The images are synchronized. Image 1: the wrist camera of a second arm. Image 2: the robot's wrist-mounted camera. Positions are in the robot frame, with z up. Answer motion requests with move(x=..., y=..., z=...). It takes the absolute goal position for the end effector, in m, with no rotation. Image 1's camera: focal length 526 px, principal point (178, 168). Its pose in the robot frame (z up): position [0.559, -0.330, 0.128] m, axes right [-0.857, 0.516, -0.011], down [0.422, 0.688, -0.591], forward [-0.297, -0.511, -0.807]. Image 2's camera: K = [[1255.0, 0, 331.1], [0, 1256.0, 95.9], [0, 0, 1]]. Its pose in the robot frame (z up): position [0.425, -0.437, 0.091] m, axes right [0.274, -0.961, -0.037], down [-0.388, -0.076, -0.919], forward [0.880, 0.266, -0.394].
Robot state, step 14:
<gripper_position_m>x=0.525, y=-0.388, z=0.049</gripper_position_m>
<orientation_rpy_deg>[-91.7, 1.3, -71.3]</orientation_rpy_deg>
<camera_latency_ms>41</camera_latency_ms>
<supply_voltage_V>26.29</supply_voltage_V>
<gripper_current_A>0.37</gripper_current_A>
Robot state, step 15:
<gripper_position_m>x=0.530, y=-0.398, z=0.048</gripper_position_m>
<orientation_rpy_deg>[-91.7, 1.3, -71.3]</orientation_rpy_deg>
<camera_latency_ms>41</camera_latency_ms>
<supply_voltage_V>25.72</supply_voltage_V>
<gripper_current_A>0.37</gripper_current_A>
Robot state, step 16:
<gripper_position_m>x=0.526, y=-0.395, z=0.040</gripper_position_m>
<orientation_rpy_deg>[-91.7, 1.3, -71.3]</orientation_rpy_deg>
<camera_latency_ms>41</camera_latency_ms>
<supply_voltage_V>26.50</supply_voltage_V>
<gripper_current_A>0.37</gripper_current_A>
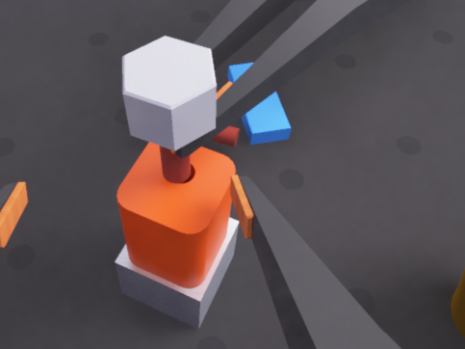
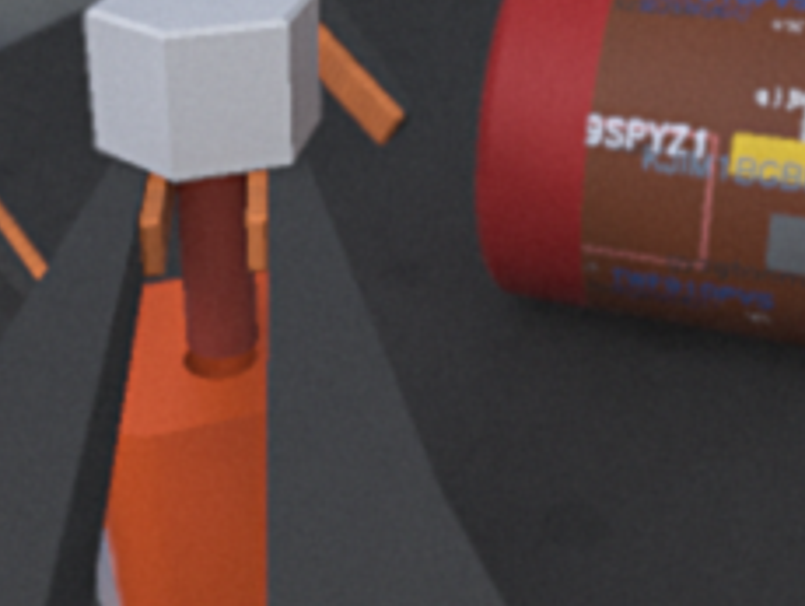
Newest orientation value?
[-91.7, 1.3, -71.3]

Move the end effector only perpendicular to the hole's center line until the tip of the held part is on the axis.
move(x=0.525, y=-0.395, z=0.040)
